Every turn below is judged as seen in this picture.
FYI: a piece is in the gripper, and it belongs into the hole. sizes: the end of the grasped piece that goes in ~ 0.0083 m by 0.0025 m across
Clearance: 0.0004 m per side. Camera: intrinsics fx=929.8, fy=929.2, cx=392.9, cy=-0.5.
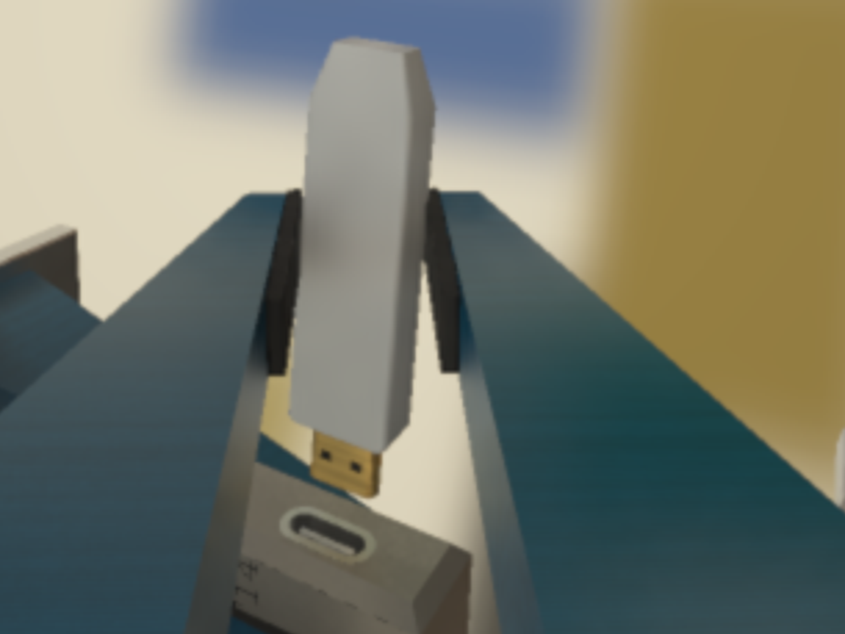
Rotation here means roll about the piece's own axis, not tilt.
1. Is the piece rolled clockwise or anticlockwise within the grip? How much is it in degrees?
28.8° clockwise
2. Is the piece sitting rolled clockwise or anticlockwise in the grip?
clockwise
